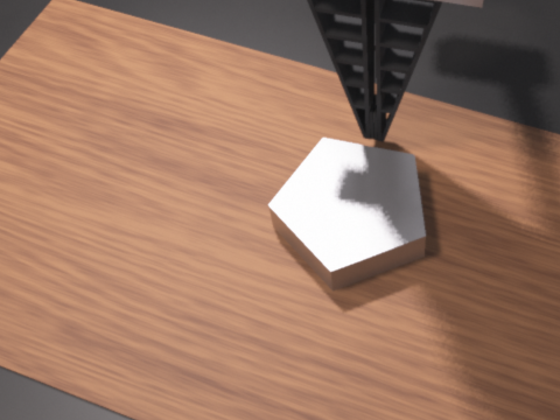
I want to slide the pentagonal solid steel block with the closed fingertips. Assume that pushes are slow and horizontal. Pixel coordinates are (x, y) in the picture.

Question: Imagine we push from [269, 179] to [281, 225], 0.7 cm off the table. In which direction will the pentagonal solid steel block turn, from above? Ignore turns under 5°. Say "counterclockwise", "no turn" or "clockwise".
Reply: counterclockwise
